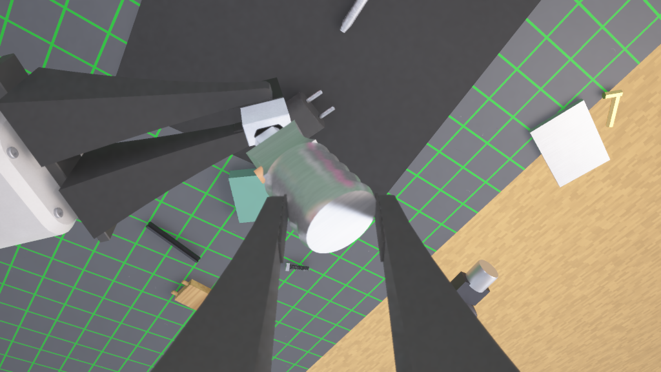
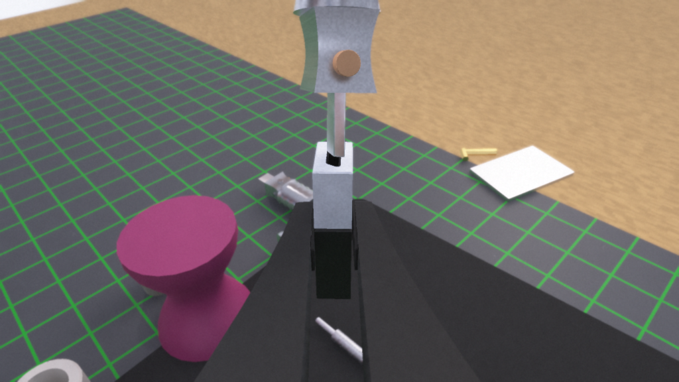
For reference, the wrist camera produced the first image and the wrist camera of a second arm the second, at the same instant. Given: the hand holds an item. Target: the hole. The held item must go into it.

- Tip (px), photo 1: (265, 134)
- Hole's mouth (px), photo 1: (268, 130)
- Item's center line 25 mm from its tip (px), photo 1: (287, 159)
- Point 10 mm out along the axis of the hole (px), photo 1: (271, 141)
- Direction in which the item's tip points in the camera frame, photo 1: [-0.46, -0.48, 0.75]
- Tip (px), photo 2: (334, 153)
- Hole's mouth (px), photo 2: (333, 155)
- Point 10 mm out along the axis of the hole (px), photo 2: (333, 122)
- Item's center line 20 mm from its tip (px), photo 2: (335, 79)
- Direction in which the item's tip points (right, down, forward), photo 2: [-0.01, 0.97, 0.26]
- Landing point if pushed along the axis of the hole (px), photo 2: (334, 158)
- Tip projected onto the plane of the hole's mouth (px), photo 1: (264, 132)

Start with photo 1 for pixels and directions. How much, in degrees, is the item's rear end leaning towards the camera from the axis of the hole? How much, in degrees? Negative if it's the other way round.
0

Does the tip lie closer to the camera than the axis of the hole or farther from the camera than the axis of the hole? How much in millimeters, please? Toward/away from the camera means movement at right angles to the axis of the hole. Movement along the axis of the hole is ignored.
0.5 mm farther

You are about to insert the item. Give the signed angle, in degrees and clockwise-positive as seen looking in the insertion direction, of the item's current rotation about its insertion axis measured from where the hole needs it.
-15°

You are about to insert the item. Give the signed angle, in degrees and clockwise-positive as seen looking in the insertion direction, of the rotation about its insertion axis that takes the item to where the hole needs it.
+15°

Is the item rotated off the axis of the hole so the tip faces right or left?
Left

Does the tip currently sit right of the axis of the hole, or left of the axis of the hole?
Left

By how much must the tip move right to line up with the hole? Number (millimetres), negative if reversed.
+2.0

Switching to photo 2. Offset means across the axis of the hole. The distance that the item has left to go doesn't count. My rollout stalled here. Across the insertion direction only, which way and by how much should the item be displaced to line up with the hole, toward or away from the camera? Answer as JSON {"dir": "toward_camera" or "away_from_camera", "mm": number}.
{"dir": "away_from_camera", "mm": 2.0}

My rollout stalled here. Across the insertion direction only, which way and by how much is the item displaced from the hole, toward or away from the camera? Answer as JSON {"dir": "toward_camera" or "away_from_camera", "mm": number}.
{"dir": "toward_camera", "mm": 2.0}
